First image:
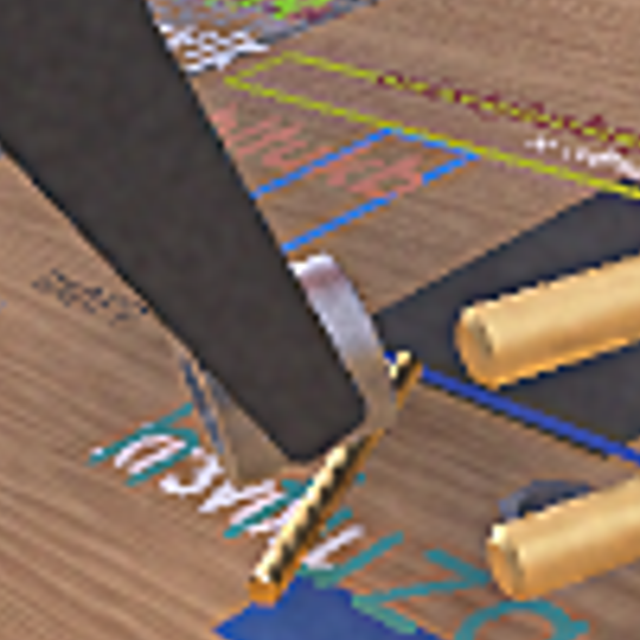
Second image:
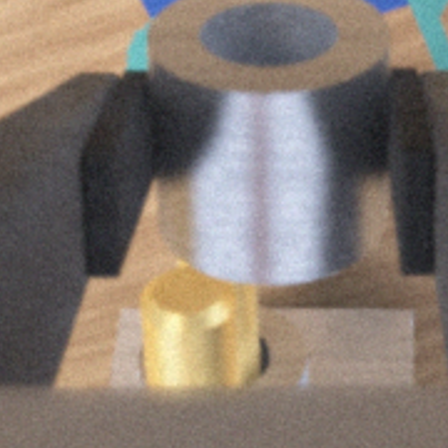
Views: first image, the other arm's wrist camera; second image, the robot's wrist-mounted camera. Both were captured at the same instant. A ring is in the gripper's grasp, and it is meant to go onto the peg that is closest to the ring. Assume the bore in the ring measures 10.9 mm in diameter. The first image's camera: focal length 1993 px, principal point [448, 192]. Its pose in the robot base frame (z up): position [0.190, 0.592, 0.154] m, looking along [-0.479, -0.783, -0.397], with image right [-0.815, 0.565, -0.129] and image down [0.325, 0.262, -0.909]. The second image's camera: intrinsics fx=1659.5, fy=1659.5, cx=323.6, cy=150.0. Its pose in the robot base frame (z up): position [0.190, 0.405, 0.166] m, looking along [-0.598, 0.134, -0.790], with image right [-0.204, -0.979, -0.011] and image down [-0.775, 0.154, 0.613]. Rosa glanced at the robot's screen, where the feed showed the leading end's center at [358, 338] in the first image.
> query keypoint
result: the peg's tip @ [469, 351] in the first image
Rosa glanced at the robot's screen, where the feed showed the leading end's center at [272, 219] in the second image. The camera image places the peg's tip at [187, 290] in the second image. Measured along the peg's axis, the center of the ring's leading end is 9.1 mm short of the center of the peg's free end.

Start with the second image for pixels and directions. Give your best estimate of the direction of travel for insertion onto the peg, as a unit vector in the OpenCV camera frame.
[0.01, 0.79, 0.61]

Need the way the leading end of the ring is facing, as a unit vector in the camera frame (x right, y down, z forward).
[0.00, 0.85, 0.53]

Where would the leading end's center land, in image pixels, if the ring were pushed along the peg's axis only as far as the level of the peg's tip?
[274, 299]

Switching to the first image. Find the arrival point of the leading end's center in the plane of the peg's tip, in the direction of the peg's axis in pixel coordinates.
[438, 313]

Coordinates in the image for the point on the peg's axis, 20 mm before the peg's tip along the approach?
[285, 410]

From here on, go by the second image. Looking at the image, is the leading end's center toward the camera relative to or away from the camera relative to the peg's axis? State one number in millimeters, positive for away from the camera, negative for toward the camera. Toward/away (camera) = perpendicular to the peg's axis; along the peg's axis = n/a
-1.9

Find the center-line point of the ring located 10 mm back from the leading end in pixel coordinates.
[270, 116]

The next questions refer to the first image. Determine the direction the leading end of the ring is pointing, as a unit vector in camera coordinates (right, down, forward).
[0.89, -0.36, 0.27]

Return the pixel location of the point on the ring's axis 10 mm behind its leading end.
[270, 375]

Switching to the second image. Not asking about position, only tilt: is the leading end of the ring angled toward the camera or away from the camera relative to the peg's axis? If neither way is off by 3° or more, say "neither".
Toward

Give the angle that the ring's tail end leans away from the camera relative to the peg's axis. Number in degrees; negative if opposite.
6

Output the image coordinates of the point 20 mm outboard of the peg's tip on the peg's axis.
[173, 105]

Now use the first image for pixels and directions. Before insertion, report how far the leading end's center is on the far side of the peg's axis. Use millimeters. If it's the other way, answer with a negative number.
6.2

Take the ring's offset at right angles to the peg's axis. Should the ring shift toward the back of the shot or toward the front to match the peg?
Toward the front

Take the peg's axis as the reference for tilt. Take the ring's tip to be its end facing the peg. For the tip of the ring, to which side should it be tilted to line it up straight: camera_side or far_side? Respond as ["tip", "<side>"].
["tip", "far_side"]

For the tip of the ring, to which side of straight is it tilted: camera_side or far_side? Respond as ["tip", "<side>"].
["tip", "camera_side"]

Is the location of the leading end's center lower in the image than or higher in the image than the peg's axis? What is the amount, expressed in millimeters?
Higher, 4.7 mm

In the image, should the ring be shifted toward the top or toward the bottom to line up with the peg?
Toward the bottom
